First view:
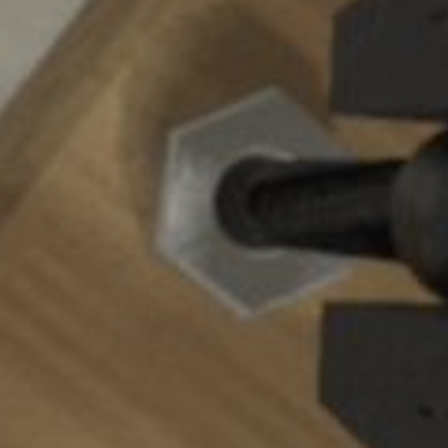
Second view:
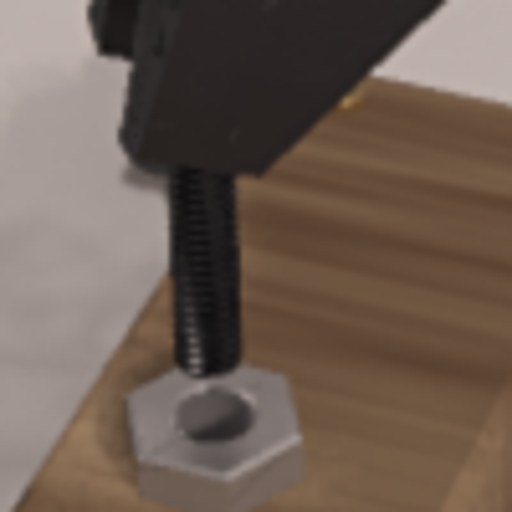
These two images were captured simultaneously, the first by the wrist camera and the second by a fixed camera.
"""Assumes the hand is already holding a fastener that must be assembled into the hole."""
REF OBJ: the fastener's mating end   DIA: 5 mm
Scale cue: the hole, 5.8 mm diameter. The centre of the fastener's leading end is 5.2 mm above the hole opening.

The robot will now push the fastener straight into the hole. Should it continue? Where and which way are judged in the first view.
Yes. It's lined up and straight, so push it straight in.
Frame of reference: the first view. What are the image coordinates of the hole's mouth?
[263, 202]
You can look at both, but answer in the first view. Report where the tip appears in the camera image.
[285, 204]
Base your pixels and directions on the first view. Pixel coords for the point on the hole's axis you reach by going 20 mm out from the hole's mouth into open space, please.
[380, 207]
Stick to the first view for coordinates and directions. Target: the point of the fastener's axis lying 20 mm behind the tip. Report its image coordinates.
[417, 211]
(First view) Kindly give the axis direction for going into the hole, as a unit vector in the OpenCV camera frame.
[-0.17, 0.04, 0.99]
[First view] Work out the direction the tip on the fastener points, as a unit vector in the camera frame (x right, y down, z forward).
[-0.17, 0.04, 0.98]
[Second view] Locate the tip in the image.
[208, 359]
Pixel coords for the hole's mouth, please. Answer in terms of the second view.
[213, 413]
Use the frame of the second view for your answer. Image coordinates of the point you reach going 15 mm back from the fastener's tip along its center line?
[202, 193]
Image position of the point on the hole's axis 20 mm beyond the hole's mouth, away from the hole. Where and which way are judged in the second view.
[204, 194]
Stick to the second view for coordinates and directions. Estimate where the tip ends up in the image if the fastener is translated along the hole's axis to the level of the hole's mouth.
[210, 414]
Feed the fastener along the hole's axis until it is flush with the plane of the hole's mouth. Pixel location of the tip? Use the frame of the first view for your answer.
[259, 203]
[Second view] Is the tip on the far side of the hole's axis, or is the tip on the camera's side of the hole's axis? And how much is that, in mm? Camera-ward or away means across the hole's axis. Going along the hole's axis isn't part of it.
Camera's side, 0.1 mm
